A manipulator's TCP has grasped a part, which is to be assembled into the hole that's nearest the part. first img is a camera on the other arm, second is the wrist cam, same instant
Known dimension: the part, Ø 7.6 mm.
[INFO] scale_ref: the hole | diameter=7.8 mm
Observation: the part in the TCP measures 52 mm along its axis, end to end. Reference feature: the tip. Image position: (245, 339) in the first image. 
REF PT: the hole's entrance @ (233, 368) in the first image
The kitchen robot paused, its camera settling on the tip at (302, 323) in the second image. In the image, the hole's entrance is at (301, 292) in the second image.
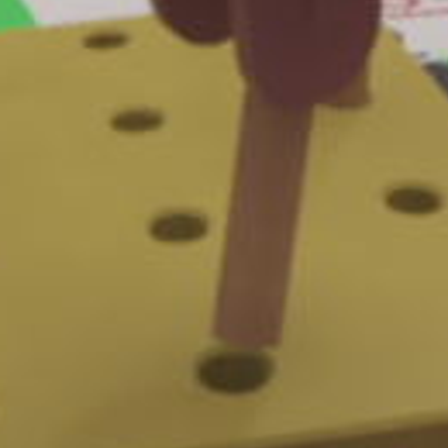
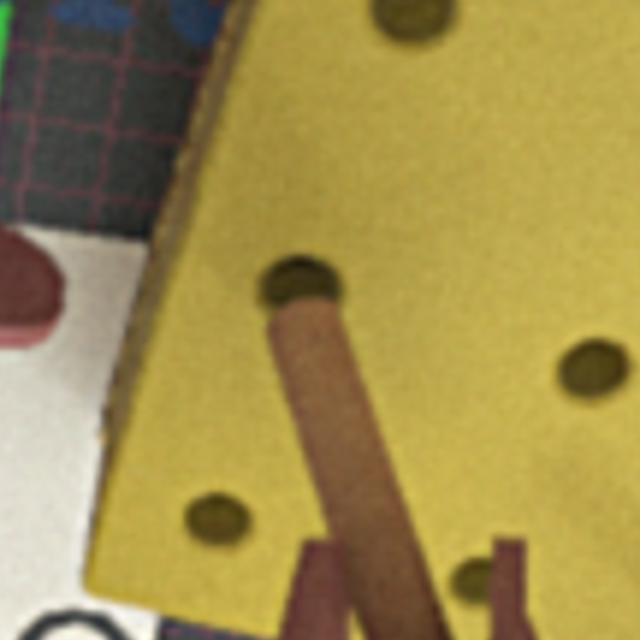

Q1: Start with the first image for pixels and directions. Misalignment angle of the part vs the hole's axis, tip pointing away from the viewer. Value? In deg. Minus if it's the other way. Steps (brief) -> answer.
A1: If it were straight, the part would be seen about 55° from end-on
It's seen about 78° from end-on
Its rear end leans 78 - 55 = 23° away from the viewer, so its tip points toward the viewer
Answer: -23
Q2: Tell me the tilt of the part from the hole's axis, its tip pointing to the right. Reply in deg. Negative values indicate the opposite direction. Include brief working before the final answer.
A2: Tip at (245, 339)
20 mm back along its center line: (271, 156)
If it were straight, that would be at (244, 177)
The difference has a component of 28.0 px to the right
At about 9.75 px/mm, that's 28.0 / 9.75 = 2.9 mm
Its rear end leans asin(2.9 / 20) = 8° that way, so its tip points to the left
Answer: -8
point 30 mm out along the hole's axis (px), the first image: (231, 119)
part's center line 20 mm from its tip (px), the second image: (359, 495)
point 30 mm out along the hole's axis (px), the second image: (296, 490)
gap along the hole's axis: 3.1 mm
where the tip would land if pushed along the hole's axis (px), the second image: (302, 305)
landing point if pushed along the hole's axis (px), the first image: (245, 363)
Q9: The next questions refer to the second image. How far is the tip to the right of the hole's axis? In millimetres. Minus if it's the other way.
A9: 0.2
